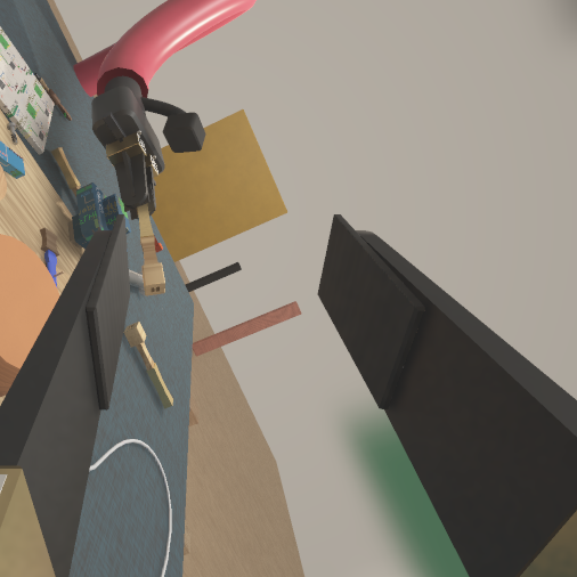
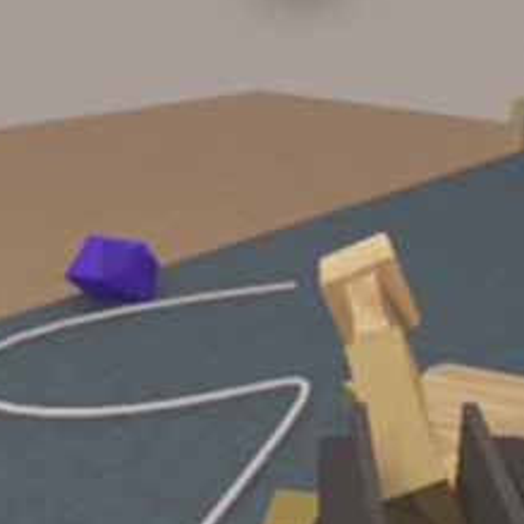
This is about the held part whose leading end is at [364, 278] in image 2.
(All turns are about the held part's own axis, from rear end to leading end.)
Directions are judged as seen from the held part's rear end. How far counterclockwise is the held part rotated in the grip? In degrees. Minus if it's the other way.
24
